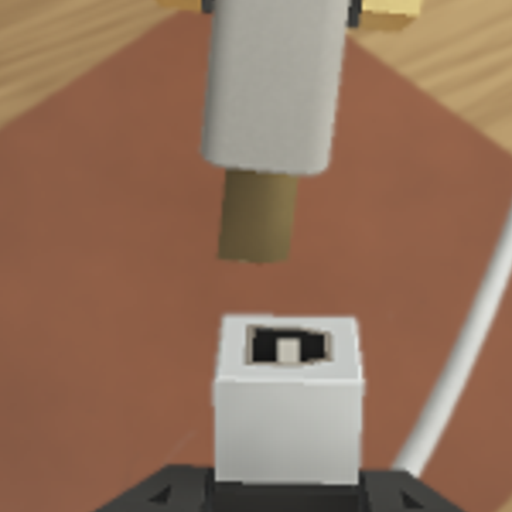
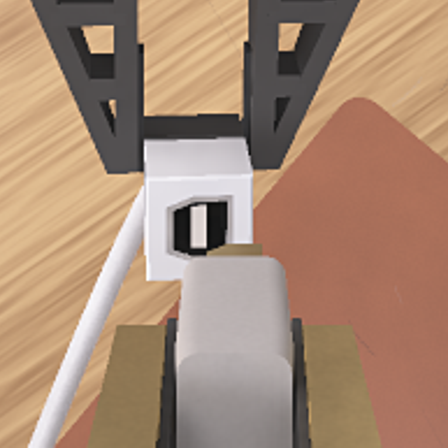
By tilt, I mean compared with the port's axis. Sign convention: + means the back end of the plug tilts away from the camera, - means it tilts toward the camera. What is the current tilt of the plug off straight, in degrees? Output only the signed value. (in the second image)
-9
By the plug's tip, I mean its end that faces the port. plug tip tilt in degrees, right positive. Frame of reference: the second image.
4
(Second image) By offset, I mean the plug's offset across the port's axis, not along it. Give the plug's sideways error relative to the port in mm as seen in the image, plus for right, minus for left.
+3.9 mm
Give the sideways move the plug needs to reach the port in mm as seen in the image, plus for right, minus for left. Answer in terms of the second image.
-3.9 mm
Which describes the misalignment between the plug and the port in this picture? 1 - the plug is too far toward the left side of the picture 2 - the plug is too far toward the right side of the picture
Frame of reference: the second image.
2
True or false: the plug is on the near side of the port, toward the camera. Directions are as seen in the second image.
False
